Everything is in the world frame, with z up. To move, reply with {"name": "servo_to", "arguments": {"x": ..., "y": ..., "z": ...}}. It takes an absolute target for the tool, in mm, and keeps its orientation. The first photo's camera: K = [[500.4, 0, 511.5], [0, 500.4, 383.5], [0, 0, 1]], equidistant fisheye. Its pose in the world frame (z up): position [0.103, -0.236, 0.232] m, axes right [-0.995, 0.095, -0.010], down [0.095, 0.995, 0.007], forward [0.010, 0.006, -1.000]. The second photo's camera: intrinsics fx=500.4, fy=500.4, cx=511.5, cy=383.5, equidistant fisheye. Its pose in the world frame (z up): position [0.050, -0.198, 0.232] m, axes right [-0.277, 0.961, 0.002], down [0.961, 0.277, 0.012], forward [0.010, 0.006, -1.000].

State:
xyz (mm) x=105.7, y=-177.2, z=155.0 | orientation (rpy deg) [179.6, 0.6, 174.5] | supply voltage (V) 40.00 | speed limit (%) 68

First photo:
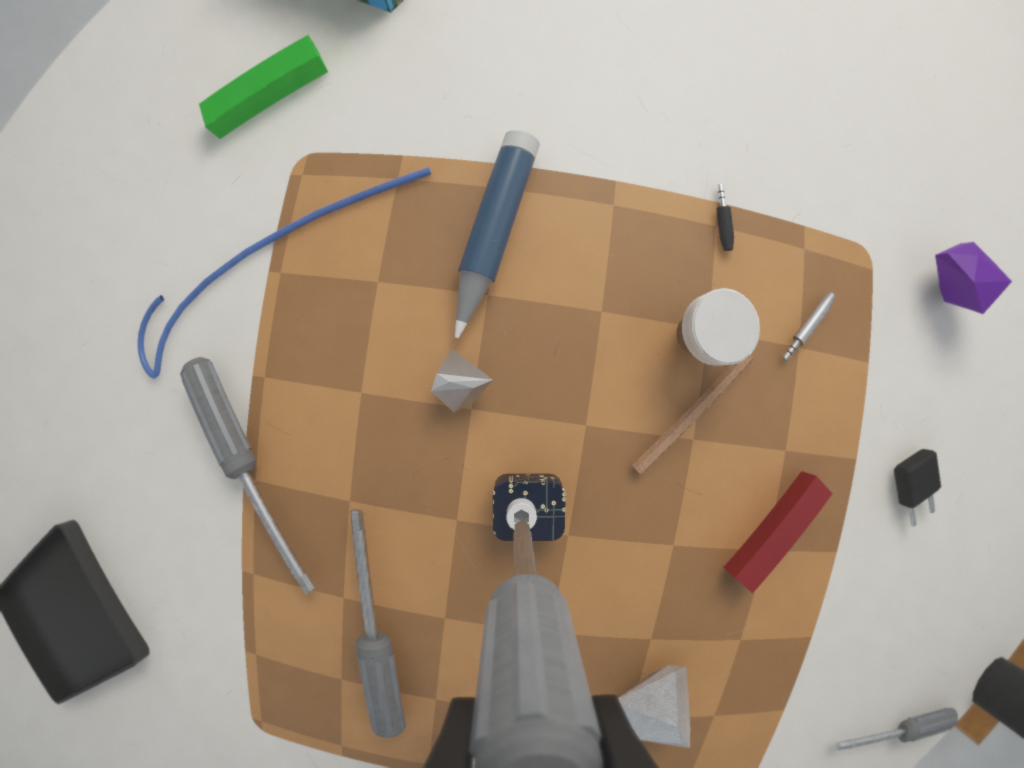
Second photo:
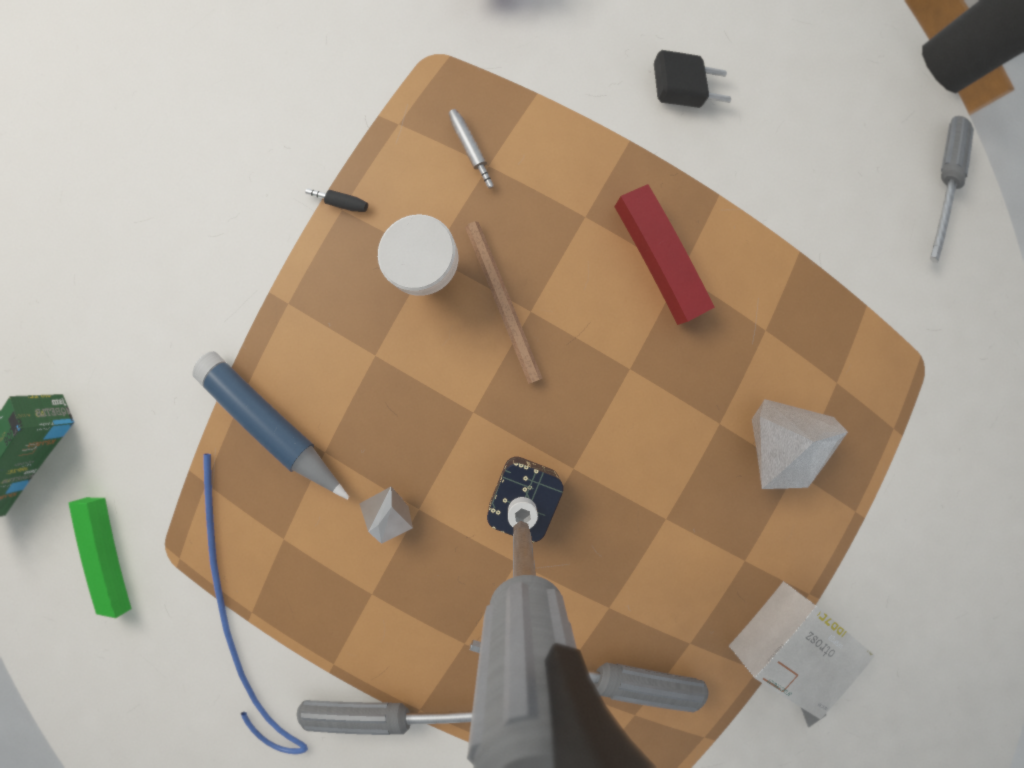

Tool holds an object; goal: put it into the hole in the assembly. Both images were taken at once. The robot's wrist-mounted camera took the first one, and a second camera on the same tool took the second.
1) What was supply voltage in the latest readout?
40.00 V

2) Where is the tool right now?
x=105.7, y=-177.2, z=155.0

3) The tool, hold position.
{"name": "servo_to", "arguments": {"x": 105.7, "y": -177.2, "z": 155.0}}
